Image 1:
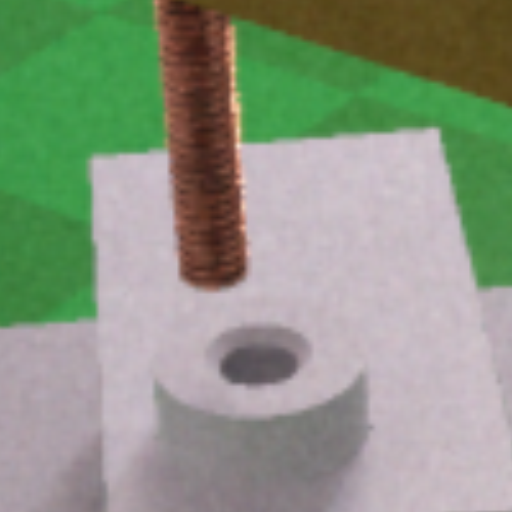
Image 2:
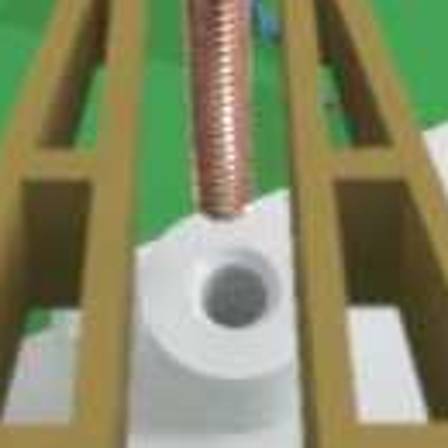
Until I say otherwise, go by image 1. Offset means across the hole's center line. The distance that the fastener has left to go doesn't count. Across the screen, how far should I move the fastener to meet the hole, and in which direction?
4.3 mm to the right
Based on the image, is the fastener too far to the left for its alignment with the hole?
Yes
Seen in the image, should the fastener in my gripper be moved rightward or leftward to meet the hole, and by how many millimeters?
Rightward, 4.3 mm
